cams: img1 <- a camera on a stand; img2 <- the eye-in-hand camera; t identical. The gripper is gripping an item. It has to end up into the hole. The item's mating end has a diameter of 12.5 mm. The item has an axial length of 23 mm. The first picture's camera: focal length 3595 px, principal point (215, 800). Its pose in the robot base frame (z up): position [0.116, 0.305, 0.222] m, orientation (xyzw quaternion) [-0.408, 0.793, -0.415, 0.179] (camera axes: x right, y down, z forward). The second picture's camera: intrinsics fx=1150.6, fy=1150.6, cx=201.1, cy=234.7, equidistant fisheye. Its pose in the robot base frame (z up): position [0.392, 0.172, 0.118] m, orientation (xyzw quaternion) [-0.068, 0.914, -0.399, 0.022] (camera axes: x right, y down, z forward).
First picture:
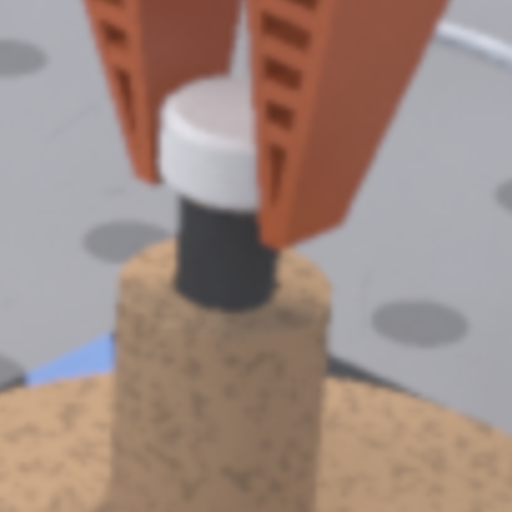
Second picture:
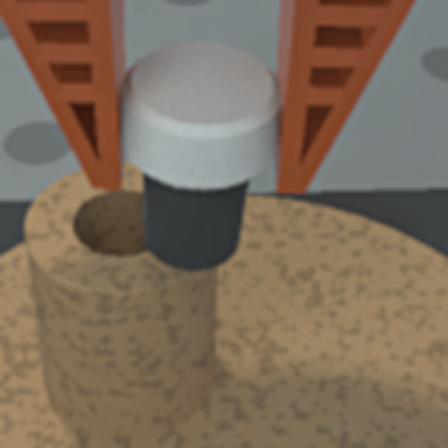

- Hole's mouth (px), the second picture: (121, 222)
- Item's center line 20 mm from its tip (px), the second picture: (201, 105)
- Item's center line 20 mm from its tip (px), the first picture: (239, 134)
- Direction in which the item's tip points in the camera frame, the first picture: [-0.08, 0.78, 0.61]
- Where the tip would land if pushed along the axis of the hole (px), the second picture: (191, 276)
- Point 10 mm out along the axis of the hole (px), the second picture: (119, 163)
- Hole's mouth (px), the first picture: (225, 283)
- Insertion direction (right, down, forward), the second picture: [-0.01, 0.73, 0.68]

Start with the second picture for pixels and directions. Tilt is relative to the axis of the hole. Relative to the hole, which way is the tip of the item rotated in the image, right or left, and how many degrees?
Left, 2 degrees

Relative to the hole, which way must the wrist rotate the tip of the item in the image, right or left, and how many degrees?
Right, 2 degrees
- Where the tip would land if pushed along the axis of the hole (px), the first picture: (221, 337)

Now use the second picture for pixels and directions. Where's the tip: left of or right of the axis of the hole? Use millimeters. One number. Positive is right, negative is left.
+8.9

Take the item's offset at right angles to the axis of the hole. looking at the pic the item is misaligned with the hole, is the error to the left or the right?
to the right
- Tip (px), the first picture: (224, 287)
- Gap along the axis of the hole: 6.8 mm

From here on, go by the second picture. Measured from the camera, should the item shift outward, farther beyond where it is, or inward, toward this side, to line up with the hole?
Outward
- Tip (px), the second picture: (192, 237)
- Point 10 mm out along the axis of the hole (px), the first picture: (230, 209)
